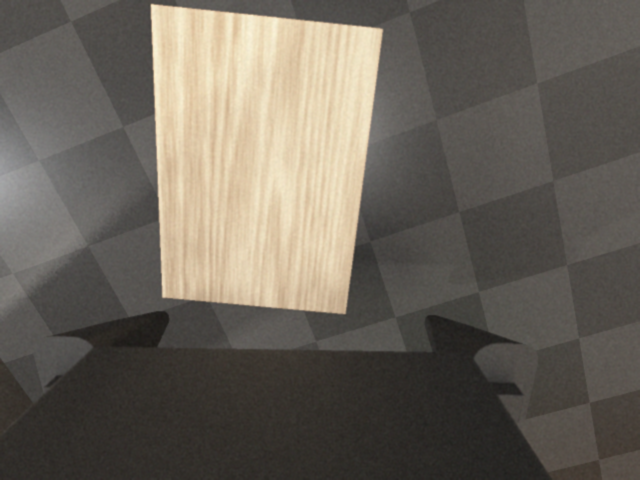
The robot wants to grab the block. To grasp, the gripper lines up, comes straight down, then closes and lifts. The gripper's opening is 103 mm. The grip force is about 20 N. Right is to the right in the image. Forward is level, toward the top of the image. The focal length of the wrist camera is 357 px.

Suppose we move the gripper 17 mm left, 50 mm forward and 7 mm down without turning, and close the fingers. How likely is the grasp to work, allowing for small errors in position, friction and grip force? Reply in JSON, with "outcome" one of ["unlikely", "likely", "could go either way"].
{"outcome": "likely"}

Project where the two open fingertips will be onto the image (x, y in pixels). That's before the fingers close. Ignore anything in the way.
(115, 189) and (386, 193)

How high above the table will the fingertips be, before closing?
13 mm
